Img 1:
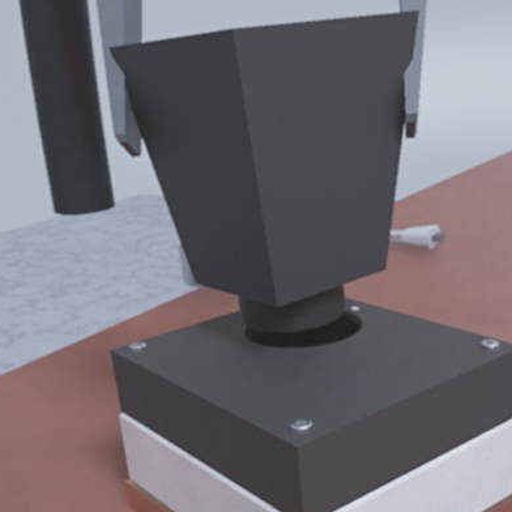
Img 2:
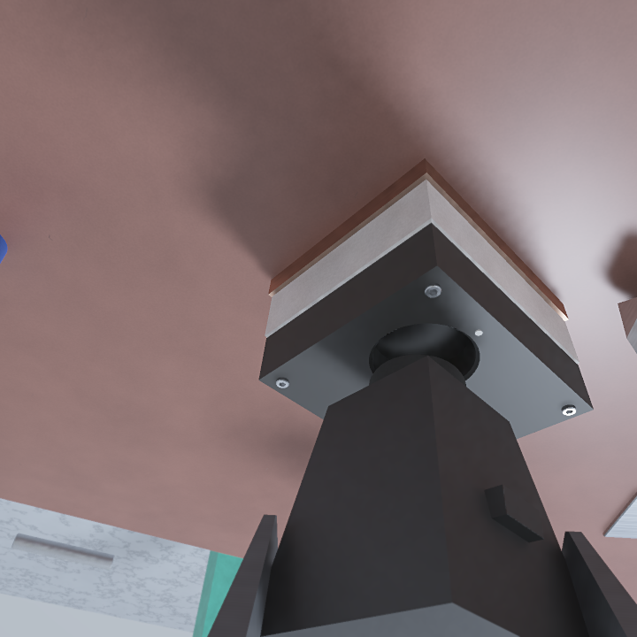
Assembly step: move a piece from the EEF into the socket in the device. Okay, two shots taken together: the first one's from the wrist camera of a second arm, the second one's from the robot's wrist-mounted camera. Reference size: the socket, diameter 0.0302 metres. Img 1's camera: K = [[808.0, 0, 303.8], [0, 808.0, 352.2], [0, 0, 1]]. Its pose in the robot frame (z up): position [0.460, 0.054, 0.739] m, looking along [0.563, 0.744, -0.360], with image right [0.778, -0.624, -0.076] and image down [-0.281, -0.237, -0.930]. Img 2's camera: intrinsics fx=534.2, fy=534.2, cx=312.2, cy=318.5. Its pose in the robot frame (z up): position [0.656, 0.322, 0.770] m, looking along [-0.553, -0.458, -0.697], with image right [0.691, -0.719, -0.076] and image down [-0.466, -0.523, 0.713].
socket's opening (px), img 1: [303, 326]
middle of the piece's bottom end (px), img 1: [293, 315]
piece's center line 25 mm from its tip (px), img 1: [282, 222]
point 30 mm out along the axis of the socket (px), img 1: [294, 218]
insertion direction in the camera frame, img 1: [0.08, 0.93, 0.36]
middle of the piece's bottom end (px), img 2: [416, 383]
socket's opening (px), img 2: [423, 361]
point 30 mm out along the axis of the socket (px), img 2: [431, 451]
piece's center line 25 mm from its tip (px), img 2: [419, 459]
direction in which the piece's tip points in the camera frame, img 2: [0.11, -0.71, 0.69]
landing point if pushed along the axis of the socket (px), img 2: [415, 370]
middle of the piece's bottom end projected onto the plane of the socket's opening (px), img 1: [295, 332]
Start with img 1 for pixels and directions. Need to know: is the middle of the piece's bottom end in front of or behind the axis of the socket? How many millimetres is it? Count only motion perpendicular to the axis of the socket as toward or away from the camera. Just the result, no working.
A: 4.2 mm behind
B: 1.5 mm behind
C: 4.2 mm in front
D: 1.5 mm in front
C
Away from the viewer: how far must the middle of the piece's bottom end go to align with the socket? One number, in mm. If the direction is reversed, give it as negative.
+4.2
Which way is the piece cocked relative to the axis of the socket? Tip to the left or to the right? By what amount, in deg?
1.9 degrees right
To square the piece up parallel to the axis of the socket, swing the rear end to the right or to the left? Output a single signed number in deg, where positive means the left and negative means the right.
-1.9
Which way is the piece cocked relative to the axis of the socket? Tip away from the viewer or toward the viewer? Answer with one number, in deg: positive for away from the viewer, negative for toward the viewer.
-0.2
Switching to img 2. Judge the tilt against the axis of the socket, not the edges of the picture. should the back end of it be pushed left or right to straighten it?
right
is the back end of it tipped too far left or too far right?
left
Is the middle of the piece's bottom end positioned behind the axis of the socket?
yes
